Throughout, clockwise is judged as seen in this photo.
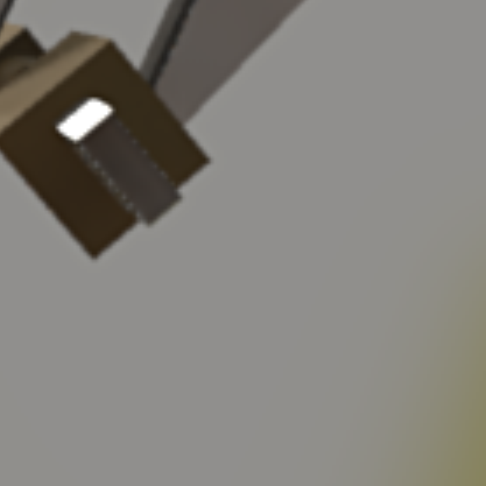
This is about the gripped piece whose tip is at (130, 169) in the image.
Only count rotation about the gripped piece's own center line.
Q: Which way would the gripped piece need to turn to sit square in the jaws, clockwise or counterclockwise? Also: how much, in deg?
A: counterclockwise, 25.2°
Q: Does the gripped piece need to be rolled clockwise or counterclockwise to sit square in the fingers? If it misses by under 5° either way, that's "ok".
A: counterclockwise
